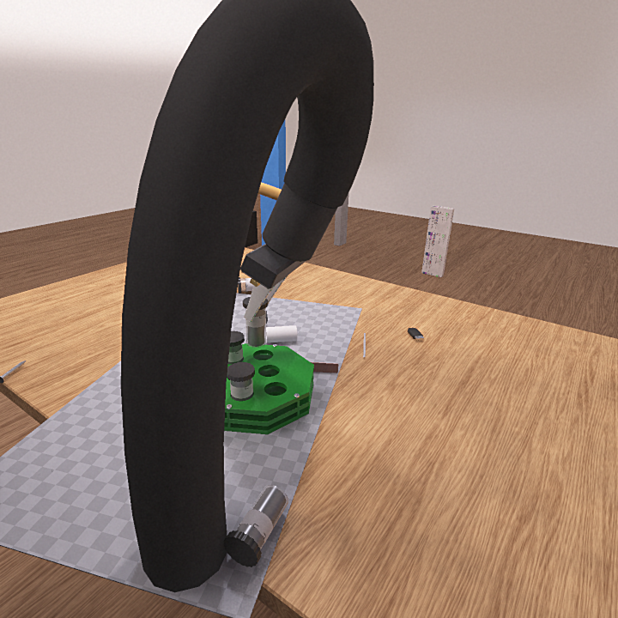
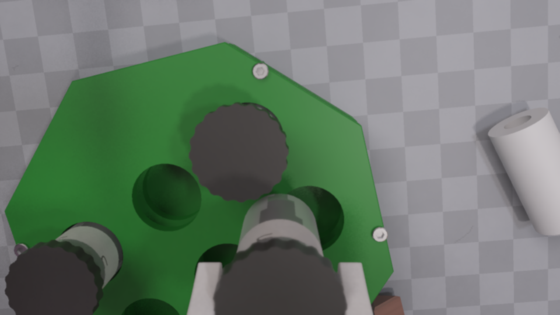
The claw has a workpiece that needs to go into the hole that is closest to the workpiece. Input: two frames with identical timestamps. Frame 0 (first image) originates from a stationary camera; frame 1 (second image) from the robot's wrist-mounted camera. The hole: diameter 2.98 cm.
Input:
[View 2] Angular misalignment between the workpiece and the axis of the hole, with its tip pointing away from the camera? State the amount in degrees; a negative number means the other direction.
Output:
0
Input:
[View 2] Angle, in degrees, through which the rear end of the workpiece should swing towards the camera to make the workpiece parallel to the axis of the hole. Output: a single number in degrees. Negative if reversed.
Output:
0
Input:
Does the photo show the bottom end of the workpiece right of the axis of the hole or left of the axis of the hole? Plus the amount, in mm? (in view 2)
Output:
11.7 mm left
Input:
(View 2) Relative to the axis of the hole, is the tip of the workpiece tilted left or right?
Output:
left
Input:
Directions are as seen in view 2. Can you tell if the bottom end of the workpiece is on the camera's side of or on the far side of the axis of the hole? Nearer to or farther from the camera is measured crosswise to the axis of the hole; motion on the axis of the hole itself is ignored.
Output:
camera's side
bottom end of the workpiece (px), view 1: (256, 343)
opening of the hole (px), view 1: (263, 354)
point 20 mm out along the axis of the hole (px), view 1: (262, 343)
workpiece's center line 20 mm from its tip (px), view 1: (256, 330)
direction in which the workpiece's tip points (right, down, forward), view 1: [-0.03, 0.91, 0.41]
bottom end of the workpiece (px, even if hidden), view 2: (279, 228)
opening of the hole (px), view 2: (309, 219)
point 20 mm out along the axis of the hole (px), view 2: (310, 235)
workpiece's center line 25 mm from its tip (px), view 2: (279, 252)
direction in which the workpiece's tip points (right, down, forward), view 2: [0.00, -0.19, 0.98]
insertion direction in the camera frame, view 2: [0.03, -0.18, 0.98]
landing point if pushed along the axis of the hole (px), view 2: (281, 210)
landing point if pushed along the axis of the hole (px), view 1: (256, 358)
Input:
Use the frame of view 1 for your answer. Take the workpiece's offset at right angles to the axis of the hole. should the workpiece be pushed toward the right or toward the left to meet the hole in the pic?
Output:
toward the right
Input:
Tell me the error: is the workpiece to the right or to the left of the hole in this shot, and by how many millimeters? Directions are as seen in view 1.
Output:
To the left, 9.1 millimeters
